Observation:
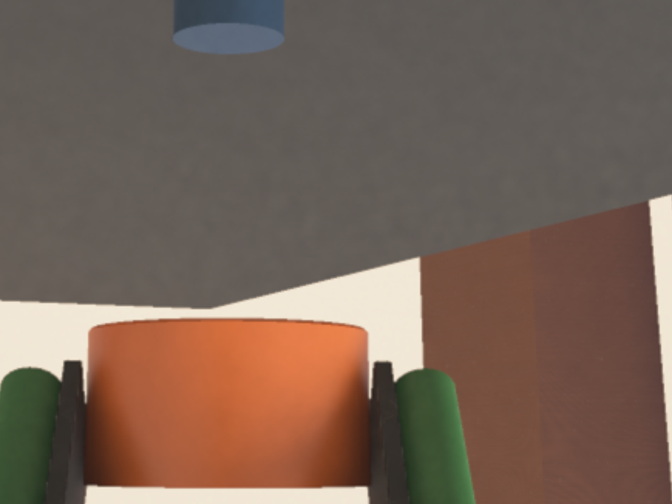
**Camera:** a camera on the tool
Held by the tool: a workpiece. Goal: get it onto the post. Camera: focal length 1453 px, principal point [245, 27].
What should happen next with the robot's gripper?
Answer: It's lined up and straight, so push it straight on.
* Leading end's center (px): [228, 329]
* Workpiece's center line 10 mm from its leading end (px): [227, 449]
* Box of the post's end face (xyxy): [172, 23, 284, 54]
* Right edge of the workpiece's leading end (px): [367, 330]
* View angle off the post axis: 74°
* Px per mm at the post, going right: 10.8
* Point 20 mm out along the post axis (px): [227, 257]
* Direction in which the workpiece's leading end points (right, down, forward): [0.00, -0.96, 0.28]
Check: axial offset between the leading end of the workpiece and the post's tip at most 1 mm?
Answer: No
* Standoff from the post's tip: 26.3 mm
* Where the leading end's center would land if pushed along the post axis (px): [229, 39]
